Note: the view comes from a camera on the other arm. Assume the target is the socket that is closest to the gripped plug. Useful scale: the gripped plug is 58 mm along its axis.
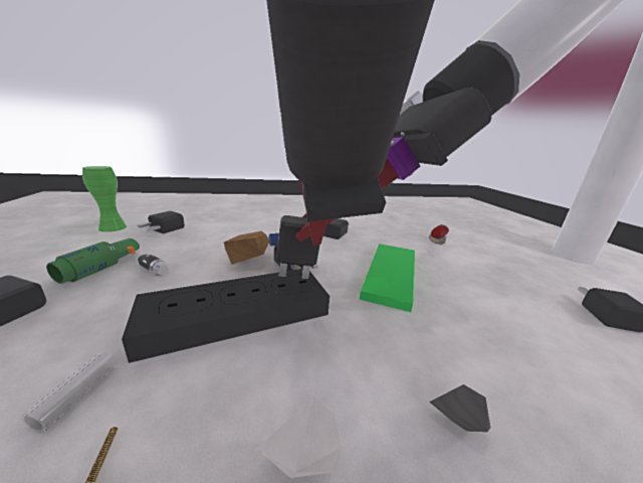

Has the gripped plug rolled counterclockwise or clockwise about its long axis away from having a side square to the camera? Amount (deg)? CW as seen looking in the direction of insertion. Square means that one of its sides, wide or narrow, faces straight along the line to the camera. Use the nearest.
5° counterclockwise
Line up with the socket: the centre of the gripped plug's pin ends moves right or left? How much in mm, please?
1.1 mm left
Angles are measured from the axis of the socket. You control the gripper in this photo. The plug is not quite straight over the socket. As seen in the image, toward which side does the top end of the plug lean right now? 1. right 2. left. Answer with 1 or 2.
1
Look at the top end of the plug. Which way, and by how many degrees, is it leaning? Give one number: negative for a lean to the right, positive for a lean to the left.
-6°
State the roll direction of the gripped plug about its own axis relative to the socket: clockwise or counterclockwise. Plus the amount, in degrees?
18° clockwise
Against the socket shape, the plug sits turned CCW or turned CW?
CW
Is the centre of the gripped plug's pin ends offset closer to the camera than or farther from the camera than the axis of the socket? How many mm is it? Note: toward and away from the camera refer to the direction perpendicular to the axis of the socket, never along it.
5.2 mm closer
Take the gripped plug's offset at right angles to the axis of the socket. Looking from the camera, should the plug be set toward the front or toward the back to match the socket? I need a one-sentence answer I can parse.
It should be set toward the back.
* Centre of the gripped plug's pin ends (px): [293, 277]
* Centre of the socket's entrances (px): [292, 283]
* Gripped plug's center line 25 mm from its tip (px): [297, 253]
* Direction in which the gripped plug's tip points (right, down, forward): [-0.17, 0.92, 0.35]
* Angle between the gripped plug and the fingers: 42°
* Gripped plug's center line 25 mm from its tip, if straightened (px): [294, 253]
